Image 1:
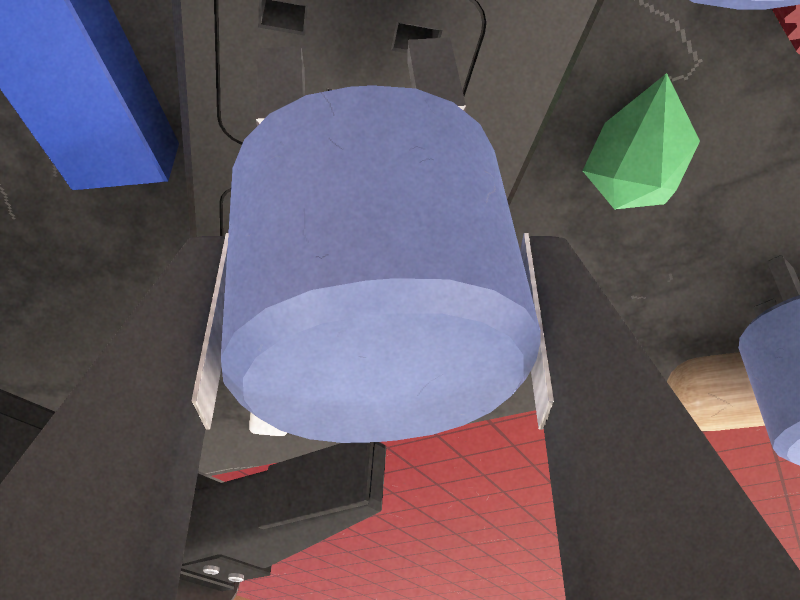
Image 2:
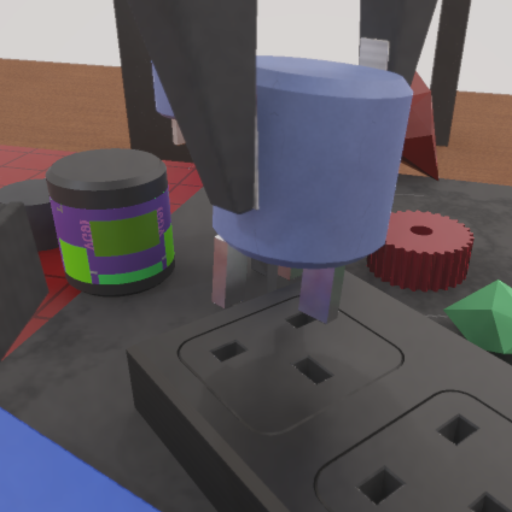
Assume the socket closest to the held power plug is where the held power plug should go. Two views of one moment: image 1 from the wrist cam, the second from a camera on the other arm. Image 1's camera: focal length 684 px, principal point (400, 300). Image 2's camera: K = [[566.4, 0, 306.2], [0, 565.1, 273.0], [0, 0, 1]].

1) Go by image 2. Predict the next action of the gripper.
Swing the held power plug's tail end 4.4 degrees left and 3.8 degrees to the near side, pivoting on its tip. Twist it 11.0 degrees clockwise, as seen from its tail end. Move the held power plug 4 mm to the near side. Then push it straight in.
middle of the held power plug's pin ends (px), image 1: (358, 103)
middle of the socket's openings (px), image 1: (343, 77)
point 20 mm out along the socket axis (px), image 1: (336, 155)
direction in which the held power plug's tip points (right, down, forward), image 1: [-0.10, -0.81, 0.57]
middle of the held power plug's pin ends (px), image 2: (291, 303)
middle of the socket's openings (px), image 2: (291, 352)
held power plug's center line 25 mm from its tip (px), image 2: (303, 200)
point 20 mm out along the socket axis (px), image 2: (293, 278)
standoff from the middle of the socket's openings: 11 mm
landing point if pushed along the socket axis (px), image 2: (290, 341)
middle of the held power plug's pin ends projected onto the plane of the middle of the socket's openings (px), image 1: (360, 63)
